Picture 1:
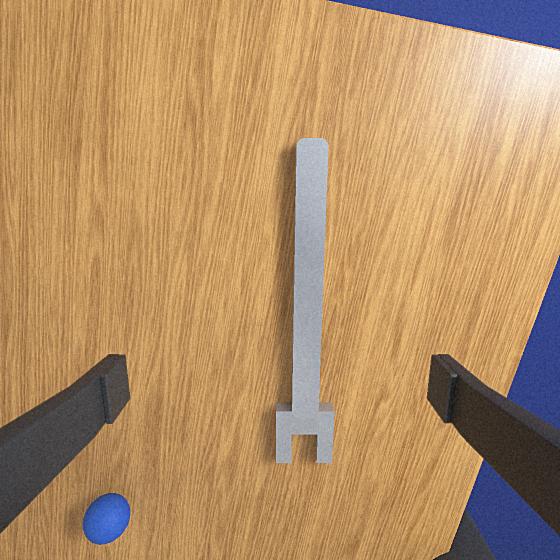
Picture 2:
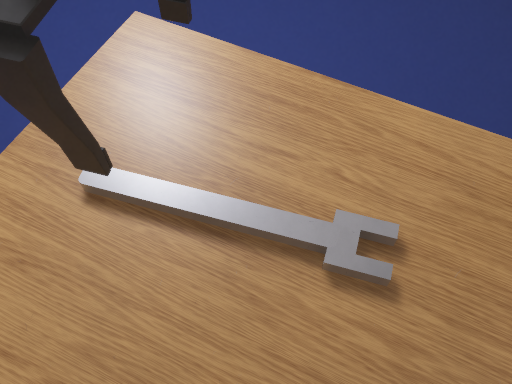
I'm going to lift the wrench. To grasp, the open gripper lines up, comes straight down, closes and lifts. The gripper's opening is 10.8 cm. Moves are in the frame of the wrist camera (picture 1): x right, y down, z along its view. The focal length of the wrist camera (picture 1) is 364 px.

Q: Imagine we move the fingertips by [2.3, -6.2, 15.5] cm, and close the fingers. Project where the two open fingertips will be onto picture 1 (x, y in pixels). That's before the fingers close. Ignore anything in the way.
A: [240, 244] and [377, 244]

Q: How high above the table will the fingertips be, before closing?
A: 0.8 cm

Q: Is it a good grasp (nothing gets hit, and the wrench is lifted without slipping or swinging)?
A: No.

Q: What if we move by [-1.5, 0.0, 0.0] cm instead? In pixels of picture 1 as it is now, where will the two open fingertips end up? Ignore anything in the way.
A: [87, 376] and [387, 376]

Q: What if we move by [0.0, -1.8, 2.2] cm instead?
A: [150, 320] and [406, 320]

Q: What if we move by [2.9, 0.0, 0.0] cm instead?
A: [210, 376] and [509, 376]

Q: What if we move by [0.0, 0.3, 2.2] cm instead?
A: [150, 370] and [407, 370]

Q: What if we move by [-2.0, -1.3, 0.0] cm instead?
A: [74, 341] and [374, 341]

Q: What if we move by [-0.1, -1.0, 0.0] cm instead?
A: [126, 347] and [426, 347]

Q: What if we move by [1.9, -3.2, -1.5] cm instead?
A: [168, 287] and [507, 287]
